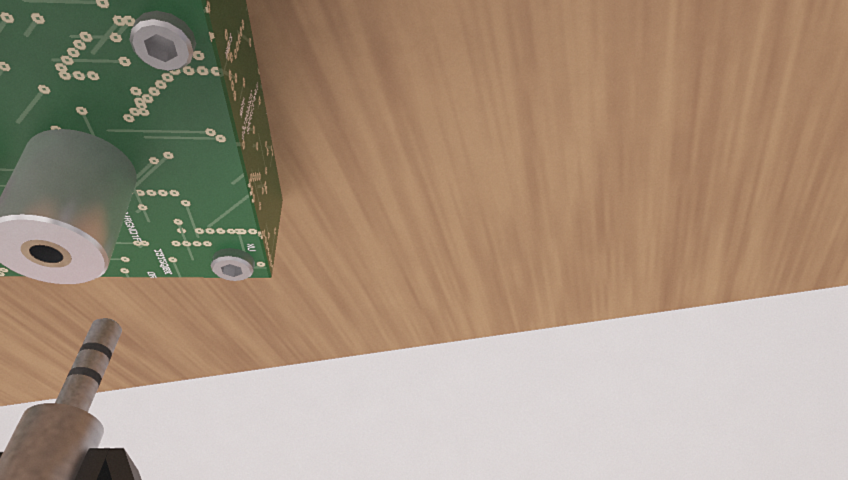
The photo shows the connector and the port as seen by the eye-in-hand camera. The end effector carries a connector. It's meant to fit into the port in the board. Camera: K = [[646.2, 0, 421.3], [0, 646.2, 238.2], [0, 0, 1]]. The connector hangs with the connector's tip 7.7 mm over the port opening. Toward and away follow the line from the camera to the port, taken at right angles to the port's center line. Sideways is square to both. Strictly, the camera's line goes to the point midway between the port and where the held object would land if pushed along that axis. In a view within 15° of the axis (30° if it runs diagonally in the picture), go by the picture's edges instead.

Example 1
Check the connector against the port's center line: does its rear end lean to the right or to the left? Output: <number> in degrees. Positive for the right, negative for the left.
-6
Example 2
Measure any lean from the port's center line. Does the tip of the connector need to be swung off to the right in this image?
No.
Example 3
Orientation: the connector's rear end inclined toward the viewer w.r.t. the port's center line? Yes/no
Yes
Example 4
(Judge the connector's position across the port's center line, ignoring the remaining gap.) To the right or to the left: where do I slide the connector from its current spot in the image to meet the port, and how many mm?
To the left, 9.2 mm
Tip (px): x=108, y=324
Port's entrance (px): x=46, y=253
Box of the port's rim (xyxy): [29, 244, 63, 263]
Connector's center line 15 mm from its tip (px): x=60, y=433
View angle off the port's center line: 58 deg
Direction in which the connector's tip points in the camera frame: [-0.02, -0.67, 0.74]
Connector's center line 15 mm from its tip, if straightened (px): x=70, y=444
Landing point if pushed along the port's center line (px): x=124, y=273
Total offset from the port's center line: 9.2 mm
